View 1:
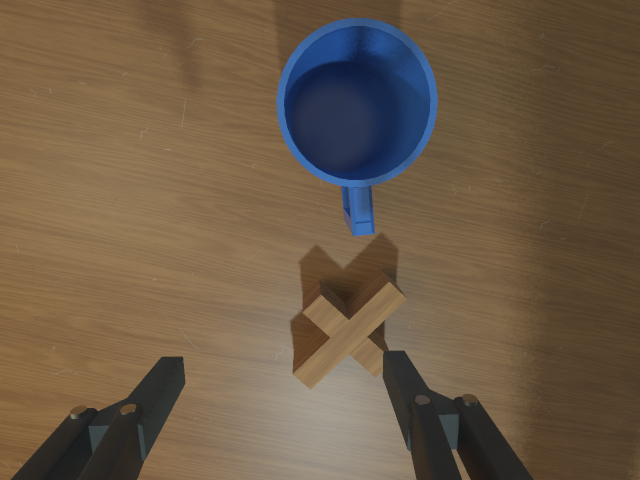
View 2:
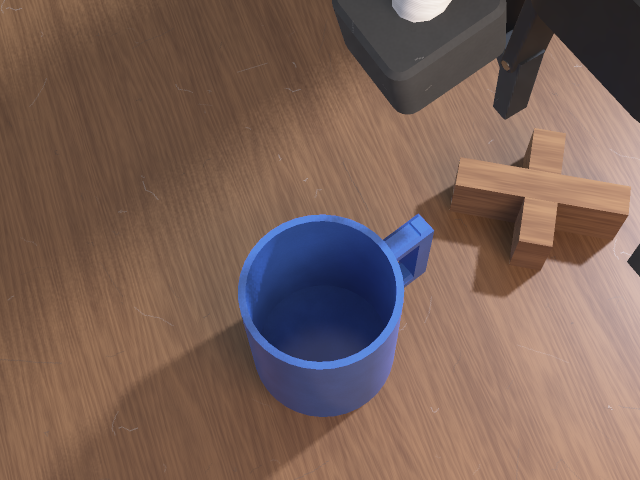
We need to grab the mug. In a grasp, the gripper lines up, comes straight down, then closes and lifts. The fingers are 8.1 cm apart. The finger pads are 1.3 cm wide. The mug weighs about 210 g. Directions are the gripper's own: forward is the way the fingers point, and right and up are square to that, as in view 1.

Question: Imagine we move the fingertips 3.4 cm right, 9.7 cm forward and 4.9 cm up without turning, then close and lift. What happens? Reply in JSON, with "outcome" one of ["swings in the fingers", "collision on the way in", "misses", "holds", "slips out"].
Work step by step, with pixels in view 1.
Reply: Open fingertips: (278, 213) and (408, 211)
Their height above the table: 3.9 cm
Way in: clear.
The fingers overlap it by 3.5 cm from their tips.
Width at the pads: 1.1 cm
Once gripped, the pads press on it head-on.
Weight: about 210 g
Center of mass: (347, 126), 5.3 cm horizontally from the middle of where it's gripped
The pads can hold that.
Answer: {"outcome": "holds"}
